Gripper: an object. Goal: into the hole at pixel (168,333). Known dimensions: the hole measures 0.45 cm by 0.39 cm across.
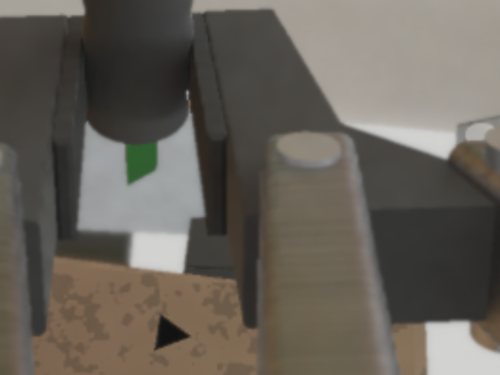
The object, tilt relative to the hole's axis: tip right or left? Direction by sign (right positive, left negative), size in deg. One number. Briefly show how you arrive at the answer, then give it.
Tip at (136, 171)
20 mm back along its center line: (137, 52)
If it were straight, that would be at (132, 55)
The difference has a component of 4.9 px right
At about 9.8 px/mm, that's 4.9 / 9.8 = 0.5 mm
Its rear end leans asin(0.5 / 20) = 1° that way, so its tip points left
=> -1
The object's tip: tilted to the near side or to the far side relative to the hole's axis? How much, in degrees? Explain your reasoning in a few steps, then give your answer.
If it were straight, the object would be seen about 36° from end-on
It's seen about 37° from end-on
Its rear end leans 37 - 36 = 1° to the far side, so its tip points to the near side
=> 1 degree to the near side
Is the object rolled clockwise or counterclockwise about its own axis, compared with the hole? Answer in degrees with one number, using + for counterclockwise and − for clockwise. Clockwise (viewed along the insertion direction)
13
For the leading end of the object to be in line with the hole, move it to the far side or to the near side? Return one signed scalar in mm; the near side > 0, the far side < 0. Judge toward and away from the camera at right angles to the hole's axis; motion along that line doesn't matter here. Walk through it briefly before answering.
Tip at (136, 171), hole at (168, 333)
Gap along the axis ≈ 19.4 mm
Pushed straight in, it lands at (139, 262)
Its miss has a component of 71.9 px to the far side
Scale that way ≈ 7.36 px/mm
Offset = 71.9 / 7.36 = 9.8 mm
=> 9.8
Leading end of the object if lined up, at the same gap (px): (168, 245)
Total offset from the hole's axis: 10.4 mm
